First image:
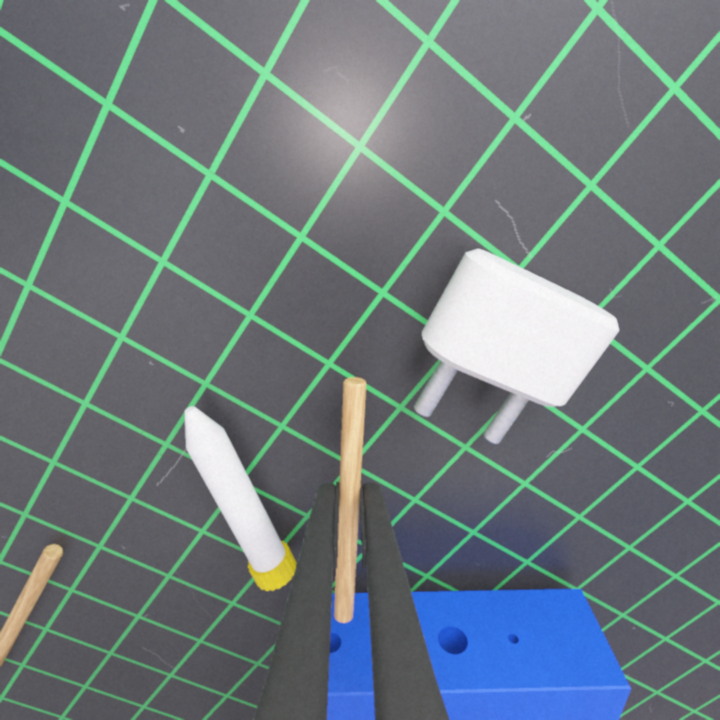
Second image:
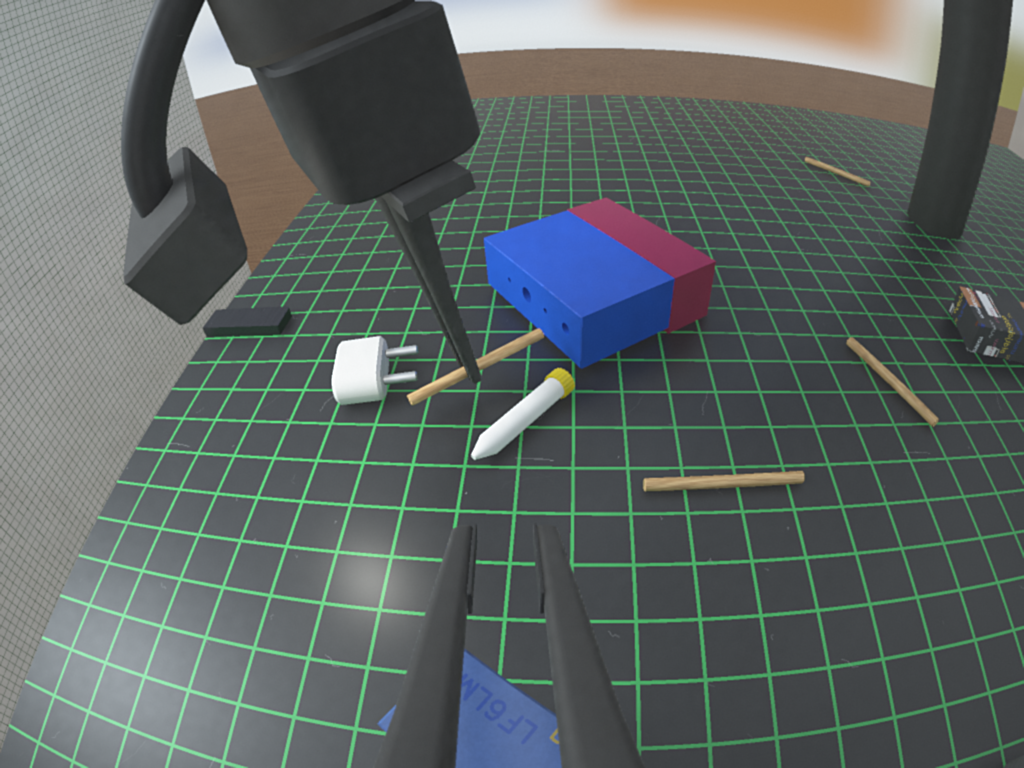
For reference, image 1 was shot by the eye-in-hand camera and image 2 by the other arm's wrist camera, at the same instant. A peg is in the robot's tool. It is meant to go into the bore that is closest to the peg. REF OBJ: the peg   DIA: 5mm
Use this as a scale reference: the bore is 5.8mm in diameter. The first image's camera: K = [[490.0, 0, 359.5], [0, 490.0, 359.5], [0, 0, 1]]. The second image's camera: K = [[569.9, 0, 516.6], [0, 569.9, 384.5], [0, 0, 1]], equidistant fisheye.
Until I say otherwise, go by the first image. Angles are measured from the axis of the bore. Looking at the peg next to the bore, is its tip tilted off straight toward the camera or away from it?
Its tip is tilted off toward the camera.
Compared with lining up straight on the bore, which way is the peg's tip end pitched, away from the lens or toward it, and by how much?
Toward the lens, 7°
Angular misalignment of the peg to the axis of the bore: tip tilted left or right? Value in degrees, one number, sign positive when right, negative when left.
-3
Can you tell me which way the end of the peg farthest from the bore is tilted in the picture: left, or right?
Right
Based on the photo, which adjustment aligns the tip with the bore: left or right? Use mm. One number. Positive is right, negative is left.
-4
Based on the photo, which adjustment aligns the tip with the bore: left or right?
Left
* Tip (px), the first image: [343, 616]
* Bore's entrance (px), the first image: [330, 642]
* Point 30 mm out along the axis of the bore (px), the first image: [328, 563]
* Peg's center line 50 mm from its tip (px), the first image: [351, 446]
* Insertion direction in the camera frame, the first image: [0.00, 0.90, 0.44]
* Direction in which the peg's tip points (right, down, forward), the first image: [-0.05, 0.95, 0.31]
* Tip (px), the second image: [541, 332]
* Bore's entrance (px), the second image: [565, 328]
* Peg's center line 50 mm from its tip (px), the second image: [442, 383]
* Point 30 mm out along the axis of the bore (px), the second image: [508, 353]
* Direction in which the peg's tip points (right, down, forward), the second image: [0.86, -0.46, 0.21]
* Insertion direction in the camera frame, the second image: [0.85, -0.39, 0.34]
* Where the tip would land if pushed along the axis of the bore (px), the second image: [561, 324]
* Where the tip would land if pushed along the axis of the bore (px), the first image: [344, 642]
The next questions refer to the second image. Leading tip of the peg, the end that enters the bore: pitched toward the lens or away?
Toward the lens
